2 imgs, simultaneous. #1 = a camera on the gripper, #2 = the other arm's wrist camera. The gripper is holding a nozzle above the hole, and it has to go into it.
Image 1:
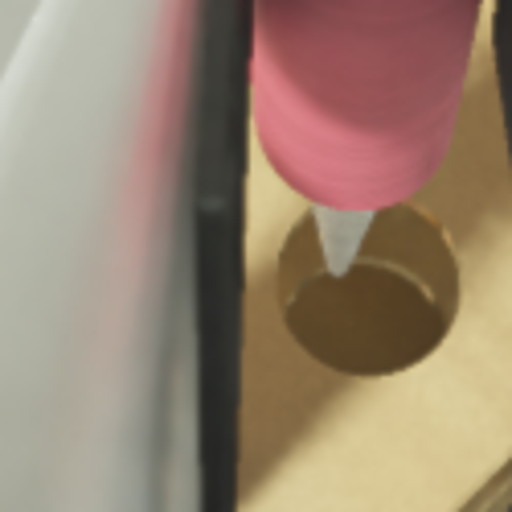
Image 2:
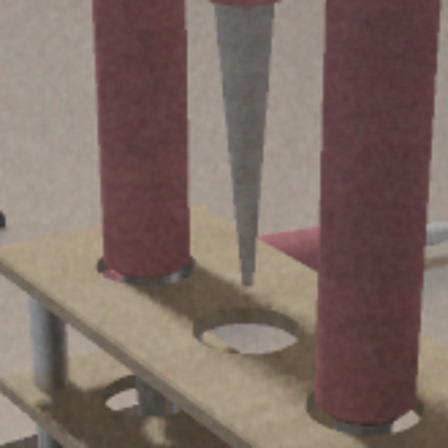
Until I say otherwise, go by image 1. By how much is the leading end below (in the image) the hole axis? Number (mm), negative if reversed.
0
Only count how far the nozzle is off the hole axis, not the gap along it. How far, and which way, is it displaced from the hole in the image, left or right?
2 mm left
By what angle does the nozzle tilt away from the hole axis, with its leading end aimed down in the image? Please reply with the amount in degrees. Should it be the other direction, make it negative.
-1
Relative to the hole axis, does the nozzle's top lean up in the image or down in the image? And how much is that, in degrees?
Down, 1°
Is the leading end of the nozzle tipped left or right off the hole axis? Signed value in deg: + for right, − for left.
-1
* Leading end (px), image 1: [337, 265]
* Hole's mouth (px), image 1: [368, 280]
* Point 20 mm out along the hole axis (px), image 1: [376, 202]
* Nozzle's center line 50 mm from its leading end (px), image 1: [362, 30]
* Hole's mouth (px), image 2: [246, 330]
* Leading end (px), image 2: [247, 284]
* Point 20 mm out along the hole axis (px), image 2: [247, 174]
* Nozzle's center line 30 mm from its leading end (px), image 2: [244, 41]
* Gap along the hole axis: 5 mm
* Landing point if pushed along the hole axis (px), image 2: [247, 322]
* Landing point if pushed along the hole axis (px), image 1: [336, 283]
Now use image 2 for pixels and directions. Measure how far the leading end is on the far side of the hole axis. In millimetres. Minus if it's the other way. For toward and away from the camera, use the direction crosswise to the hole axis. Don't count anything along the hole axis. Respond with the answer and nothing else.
2
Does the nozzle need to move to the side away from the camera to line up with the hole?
No
